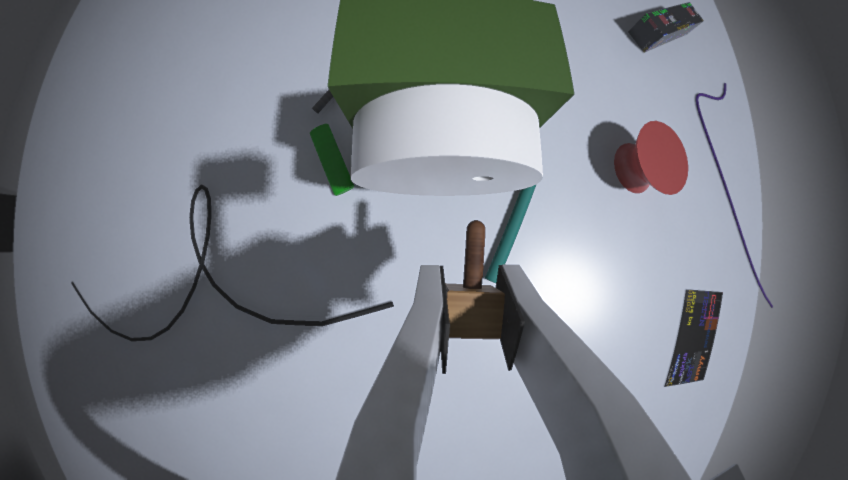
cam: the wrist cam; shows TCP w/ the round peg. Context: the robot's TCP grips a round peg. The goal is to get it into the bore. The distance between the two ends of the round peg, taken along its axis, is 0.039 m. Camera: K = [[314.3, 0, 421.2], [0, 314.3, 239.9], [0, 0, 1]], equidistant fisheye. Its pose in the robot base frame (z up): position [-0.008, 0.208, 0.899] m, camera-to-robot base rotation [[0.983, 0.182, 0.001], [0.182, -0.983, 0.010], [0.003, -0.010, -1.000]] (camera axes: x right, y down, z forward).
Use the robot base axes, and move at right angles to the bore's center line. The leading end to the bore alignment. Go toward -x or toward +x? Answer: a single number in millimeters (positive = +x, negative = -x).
1.6
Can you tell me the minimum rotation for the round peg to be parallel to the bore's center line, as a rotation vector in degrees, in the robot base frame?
[0, 0, 3]
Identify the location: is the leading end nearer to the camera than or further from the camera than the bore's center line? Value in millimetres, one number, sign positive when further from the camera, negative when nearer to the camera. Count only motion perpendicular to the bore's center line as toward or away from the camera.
4.3
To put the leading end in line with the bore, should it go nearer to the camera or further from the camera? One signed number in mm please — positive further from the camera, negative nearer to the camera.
-4.3
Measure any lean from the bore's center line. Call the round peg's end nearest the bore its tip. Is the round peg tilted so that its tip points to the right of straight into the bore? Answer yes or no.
yes
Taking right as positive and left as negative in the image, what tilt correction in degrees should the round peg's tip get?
-3°
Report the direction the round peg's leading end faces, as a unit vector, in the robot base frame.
[-0.12, 0.99, 0.01]
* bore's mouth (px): [483, 178]
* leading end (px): [476, 220]
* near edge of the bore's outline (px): [483, 176]
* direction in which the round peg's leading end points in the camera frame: [0.06, -1.00, 0.00]
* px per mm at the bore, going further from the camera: 0.6
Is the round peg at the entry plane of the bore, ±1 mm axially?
no
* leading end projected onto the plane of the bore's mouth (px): [475, 181]
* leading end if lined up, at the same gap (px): [483, 219]
